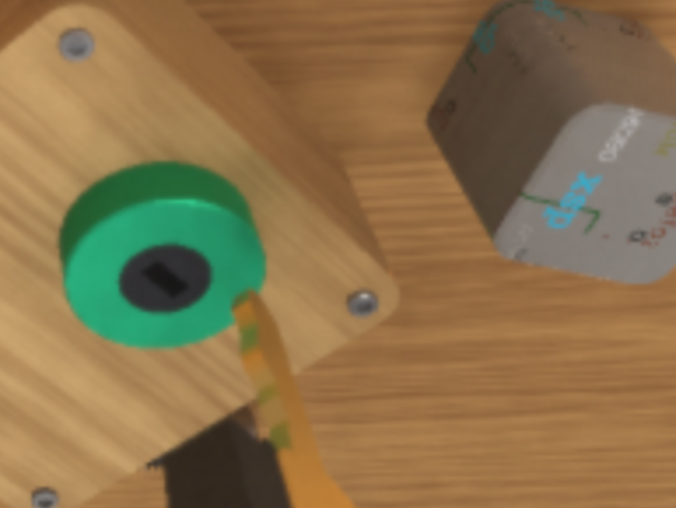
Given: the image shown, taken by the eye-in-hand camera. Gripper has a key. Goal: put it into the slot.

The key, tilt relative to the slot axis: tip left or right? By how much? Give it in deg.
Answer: 0°
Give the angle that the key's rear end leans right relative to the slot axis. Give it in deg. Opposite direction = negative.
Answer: 0
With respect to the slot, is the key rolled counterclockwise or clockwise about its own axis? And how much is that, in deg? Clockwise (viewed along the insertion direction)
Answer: counterclockwise, 1°
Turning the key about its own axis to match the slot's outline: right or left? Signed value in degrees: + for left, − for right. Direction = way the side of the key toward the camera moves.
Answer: -1
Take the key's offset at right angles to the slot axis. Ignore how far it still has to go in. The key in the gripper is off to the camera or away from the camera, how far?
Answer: To the camera, 3.8 mm.
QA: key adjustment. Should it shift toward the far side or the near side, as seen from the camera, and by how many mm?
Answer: Far side, 3.8 mm
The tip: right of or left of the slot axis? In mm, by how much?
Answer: right, 9.1 mm
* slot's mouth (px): (165, 279)
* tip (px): (245, 296)
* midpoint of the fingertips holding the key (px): (301, 506)
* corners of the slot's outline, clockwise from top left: (140, 271), (157, 259), (190, 286), (172, 298)
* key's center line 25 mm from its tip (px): (298, 468)
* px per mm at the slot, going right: 7.7
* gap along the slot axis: 9.7 mm
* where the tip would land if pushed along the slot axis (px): (229, 242)
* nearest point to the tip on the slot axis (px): (177, 334)
